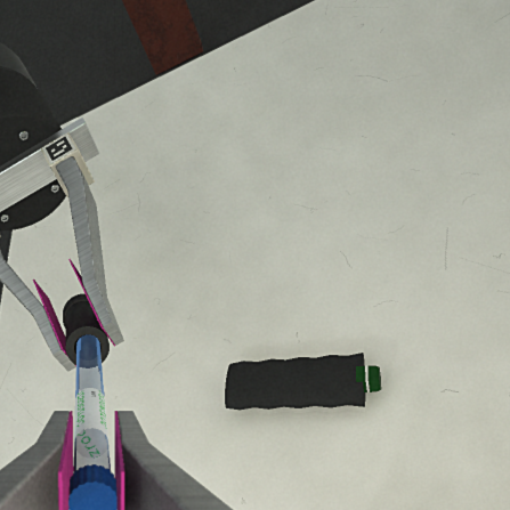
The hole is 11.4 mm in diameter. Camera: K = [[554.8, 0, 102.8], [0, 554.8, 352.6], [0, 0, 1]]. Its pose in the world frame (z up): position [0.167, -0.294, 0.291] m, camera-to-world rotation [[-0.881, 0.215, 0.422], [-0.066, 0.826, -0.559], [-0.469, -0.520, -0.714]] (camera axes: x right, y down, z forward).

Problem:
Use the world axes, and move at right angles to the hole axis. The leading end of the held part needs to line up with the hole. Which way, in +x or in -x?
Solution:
+x

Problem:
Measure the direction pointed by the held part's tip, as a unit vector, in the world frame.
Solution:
[0.35, -0.82, -0.46]

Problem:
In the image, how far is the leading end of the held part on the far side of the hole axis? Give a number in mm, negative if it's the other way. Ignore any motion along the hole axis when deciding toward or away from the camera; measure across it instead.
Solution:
-3.9

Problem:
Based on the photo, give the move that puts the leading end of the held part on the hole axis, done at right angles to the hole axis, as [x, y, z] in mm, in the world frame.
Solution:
[1.3, 2.4, -2.9]

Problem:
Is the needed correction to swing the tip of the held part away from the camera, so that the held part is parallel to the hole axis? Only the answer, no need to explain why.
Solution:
Yes

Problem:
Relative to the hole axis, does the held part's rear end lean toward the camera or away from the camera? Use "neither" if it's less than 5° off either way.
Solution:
neither

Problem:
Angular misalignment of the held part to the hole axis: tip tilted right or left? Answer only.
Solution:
Right

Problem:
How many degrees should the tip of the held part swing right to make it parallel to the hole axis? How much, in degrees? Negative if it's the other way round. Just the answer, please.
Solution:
-2.1

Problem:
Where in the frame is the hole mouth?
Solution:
[87, 347]

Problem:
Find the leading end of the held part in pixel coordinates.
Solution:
[88, 344]

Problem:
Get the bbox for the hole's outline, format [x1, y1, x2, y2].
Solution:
[74, 334, 101, 360]

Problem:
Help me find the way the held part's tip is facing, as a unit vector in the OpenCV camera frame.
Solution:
[-0.04, -0.36, 0.93]

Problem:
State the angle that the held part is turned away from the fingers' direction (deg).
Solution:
11.9°

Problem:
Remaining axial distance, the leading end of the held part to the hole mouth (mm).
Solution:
8.7 mm

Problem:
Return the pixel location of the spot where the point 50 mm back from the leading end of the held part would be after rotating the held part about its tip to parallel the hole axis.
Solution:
[94, 392]

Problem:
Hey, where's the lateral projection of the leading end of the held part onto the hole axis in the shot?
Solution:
[88, 354]

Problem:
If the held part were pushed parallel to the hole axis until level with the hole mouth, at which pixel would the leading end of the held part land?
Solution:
[87, 338]
